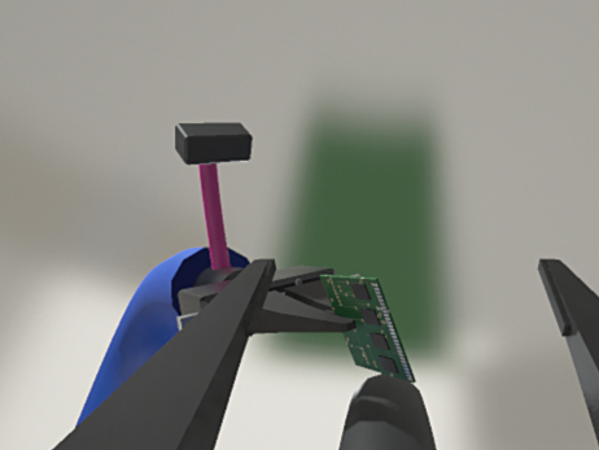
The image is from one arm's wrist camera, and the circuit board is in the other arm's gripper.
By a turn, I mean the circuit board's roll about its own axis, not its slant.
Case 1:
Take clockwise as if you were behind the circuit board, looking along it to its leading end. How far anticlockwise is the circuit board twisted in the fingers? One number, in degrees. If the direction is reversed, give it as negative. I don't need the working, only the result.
-14
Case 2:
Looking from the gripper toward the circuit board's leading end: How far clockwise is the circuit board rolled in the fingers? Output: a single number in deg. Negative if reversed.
14
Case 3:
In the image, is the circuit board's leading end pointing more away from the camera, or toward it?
Toward
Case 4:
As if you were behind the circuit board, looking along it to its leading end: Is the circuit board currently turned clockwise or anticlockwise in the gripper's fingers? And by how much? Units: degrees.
14° clockwise
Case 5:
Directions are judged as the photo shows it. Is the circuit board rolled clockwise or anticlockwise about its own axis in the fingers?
Anticlockwise
